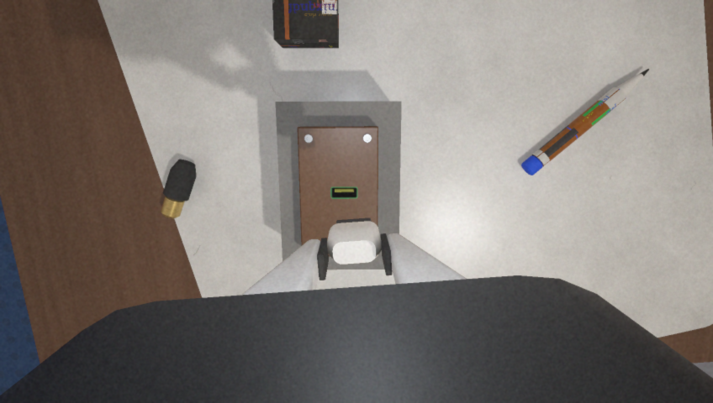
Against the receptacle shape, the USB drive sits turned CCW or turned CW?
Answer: CCW
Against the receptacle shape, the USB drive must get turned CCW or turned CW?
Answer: CW
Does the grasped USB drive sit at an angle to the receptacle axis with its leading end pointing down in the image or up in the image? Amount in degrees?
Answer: 0 degrees
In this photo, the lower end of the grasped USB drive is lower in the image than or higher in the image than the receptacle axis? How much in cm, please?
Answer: Higher, 0.01 cm
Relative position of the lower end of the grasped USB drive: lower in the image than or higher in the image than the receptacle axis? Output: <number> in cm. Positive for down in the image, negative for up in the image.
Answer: -0.01
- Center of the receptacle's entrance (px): [344, 192]
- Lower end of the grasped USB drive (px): [354, 224]
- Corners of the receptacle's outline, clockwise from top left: [331, 187], [356, 187], [356, 197], [331, 197]
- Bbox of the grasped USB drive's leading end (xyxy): [336, 217, 371, 232]
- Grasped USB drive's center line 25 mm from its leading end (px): [354, 247]
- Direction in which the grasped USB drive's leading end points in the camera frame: [-0.01, -0.20, 0.98]
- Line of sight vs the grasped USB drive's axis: 15 degrees
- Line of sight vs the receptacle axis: 11 degrees
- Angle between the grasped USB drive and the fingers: 0 degrees
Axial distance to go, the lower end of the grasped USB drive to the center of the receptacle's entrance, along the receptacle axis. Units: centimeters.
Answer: Hard to tell when looking along the axis: probably 4.50 to 6.60 cm. A side view would settle it.
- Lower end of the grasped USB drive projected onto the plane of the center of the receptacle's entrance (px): [353, 192]
